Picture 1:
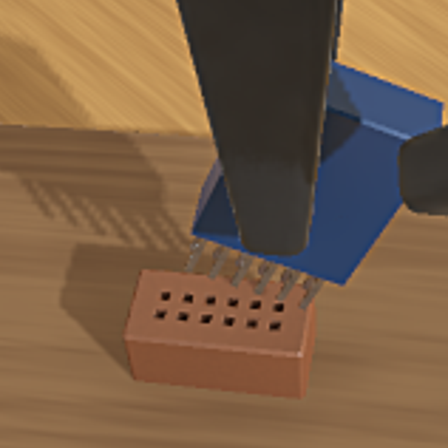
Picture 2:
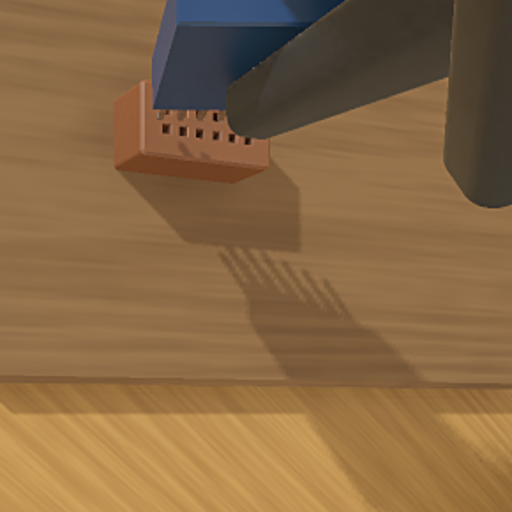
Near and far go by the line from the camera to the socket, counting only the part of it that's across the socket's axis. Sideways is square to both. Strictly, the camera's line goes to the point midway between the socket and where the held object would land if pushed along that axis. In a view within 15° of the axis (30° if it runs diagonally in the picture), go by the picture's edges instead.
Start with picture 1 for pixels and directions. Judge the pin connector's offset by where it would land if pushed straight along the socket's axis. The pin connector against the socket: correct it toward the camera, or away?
away
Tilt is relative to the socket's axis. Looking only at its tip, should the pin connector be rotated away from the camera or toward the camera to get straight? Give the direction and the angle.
Toward the camera, 7°
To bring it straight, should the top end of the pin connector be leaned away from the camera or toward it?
Lean it 7 degrees away from the camera.
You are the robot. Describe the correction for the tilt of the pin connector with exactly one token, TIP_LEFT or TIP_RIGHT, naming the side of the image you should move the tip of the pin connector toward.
TIP_RIGHT
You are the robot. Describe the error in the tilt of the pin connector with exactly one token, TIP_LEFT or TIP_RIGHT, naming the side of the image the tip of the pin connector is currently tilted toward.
TIP_LEFT
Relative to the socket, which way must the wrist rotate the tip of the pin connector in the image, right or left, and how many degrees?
Right, 21 degrees
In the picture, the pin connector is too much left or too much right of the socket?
Too much right
